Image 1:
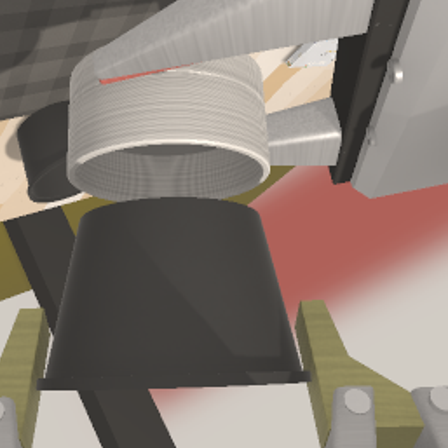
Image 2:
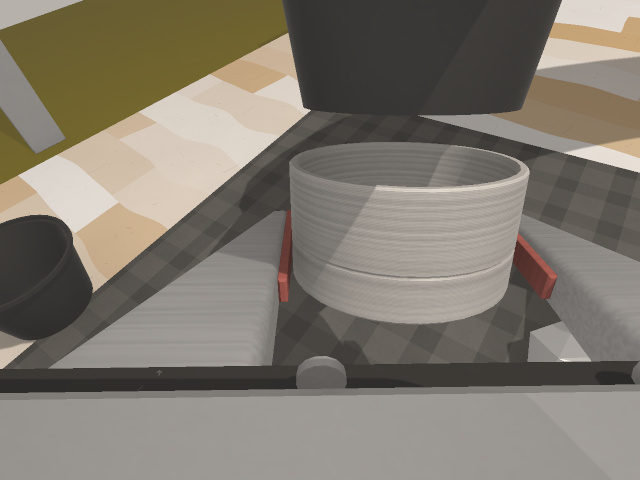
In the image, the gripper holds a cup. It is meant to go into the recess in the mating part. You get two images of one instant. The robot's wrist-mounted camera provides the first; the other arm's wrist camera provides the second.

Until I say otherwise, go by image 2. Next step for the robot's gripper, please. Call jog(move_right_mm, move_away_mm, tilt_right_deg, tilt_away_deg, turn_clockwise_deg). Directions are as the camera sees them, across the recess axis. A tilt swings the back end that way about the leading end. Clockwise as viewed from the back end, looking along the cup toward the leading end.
jog(0.0, 0.0, 0, 0, 0)
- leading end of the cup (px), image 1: (170, 222)
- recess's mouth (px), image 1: (168, 178)
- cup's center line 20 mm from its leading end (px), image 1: (172, 316)
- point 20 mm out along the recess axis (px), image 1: (171, 267)
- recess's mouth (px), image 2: (403, 159)
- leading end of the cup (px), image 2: (407, 105)
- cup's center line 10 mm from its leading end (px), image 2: (411, 47)
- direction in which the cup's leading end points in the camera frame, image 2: [0.01, 0.92, 0.38]
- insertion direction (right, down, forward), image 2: [0.01, 0.92, 0.38]
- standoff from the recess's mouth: 10.1 mm
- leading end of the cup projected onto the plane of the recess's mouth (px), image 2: (403, 159)
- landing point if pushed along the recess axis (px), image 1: (168, 178)
